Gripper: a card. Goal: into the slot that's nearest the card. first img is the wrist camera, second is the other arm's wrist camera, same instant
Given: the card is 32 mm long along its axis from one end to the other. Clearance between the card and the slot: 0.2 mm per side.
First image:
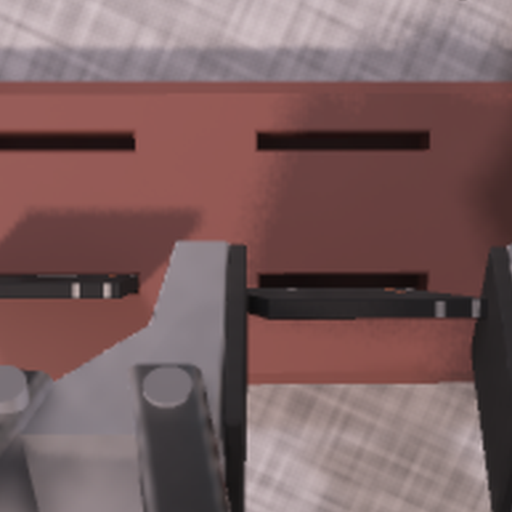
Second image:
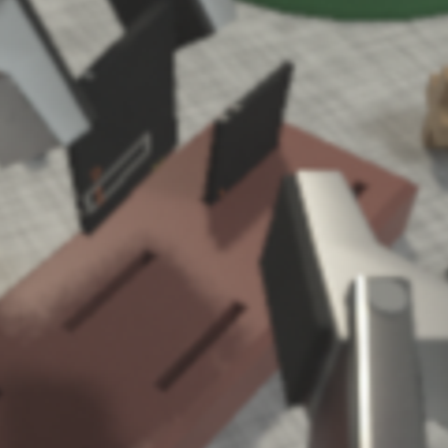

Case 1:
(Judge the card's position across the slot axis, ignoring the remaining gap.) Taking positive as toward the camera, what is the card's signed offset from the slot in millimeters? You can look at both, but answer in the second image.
-5.0 mm

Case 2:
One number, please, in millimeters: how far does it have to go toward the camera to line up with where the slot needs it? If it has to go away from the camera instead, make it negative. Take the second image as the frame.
+5.0 mm

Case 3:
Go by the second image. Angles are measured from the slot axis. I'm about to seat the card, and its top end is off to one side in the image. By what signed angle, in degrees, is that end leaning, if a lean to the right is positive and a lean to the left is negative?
-7°

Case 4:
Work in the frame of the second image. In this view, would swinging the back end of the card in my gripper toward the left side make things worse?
Yes

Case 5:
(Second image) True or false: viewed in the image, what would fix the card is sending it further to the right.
False

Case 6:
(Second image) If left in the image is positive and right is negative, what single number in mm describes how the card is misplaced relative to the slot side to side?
-2.5 mm

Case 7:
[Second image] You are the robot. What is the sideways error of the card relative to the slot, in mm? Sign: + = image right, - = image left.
+2.5 mm

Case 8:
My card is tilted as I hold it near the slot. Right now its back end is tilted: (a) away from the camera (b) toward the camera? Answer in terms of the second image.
b

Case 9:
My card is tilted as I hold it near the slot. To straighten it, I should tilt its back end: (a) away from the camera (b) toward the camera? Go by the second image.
a
